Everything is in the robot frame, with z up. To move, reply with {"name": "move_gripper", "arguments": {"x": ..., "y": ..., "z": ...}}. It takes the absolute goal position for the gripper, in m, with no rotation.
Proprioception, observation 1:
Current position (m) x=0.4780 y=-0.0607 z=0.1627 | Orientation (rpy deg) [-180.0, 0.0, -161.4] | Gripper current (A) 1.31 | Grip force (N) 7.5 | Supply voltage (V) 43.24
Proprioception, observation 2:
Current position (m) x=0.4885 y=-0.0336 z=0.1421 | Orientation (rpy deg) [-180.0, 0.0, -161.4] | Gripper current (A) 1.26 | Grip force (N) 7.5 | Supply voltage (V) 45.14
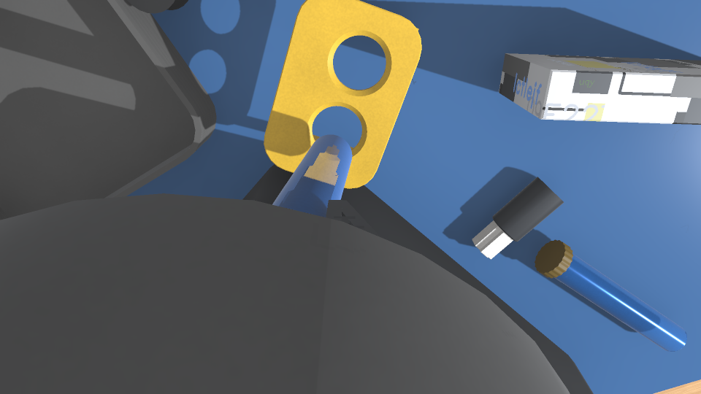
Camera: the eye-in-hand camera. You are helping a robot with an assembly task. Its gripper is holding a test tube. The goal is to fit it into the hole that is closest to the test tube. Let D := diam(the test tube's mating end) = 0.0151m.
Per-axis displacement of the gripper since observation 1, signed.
x=0.0105 y=0.0271 z=-0.0206

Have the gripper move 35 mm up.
{"name": "move_gripper", "arguments": {"x": 0.4885, "y": -0.0336, "z": 0.1771}}

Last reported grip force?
7.5 N
